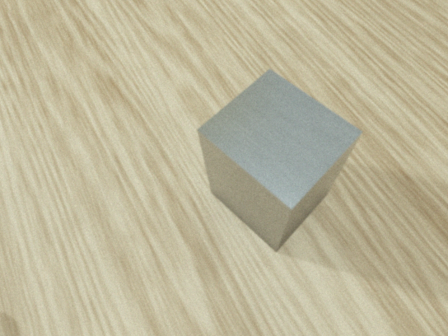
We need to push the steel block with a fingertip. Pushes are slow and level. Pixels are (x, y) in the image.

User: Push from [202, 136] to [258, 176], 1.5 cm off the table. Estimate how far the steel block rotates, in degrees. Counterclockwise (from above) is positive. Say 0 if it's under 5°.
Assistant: 0
